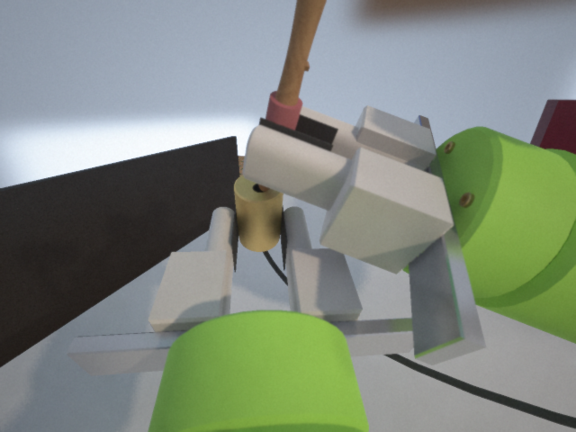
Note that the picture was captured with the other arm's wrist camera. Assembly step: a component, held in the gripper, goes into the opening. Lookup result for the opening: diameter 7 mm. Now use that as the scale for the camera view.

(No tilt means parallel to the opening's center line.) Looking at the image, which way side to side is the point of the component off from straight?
Left
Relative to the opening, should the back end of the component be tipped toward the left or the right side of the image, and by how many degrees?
Toward the left side, 9 degrees
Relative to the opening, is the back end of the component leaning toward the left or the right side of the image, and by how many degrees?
Toward the right side, 9 degrees
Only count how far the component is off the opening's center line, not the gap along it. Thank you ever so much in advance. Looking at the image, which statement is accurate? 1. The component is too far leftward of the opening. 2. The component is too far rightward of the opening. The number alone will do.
2
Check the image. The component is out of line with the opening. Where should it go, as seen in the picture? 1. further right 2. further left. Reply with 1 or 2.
2
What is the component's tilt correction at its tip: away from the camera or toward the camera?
The tip needs 6° toward the camera.
